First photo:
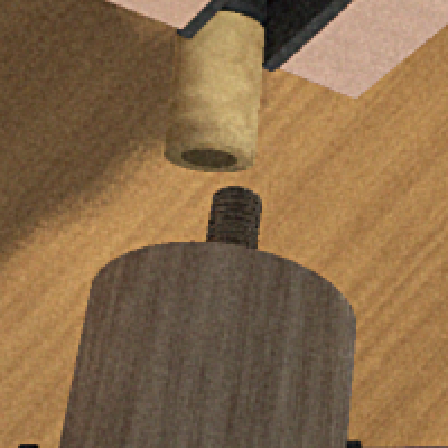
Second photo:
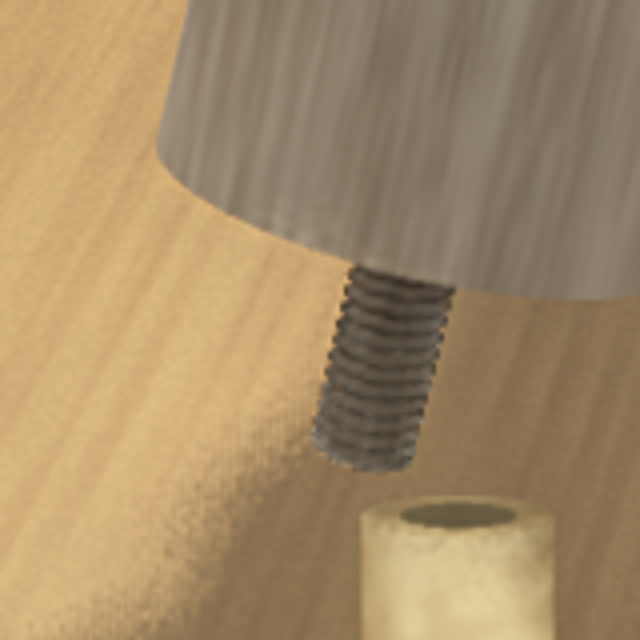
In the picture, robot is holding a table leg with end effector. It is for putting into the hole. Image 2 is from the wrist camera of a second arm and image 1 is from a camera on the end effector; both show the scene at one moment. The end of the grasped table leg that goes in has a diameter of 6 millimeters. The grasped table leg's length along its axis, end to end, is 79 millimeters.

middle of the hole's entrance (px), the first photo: [209, 158]
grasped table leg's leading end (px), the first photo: [237, 199]
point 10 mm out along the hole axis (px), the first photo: [201, 244]
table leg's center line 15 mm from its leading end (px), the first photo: [221, 314]
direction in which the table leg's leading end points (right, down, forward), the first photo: [0.14, -0.76, 0.64]
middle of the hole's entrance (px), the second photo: [458, 515]
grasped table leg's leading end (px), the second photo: [361, 450]
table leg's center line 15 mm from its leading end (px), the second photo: [422, 195]
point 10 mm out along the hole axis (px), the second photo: [458, 332]
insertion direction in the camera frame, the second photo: [0.00, 1.00, 0.03]
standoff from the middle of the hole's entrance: 3.3 mm
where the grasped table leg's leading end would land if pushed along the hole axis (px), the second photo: [361, 510]
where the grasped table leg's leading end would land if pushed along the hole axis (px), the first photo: [239, 172]

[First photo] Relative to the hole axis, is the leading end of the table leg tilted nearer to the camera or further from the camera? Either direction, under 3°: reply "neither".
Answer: further

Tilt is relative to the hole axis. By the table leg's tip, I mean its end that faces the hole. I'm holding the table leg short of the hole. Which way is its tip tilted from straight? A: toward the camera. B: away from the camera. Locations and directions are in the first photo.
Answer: B

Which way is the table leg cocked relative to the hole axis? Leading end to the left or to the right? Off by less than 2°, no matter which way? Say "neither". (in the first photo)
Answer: right

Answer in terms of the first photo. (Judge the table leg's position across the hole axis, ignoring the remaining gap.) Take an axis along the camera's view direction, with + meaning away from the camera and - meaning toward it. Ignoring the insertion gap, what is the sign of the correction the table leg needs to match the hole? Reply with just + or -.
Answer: -

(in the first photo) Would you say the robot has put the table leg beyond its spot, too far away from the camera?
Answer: Yes
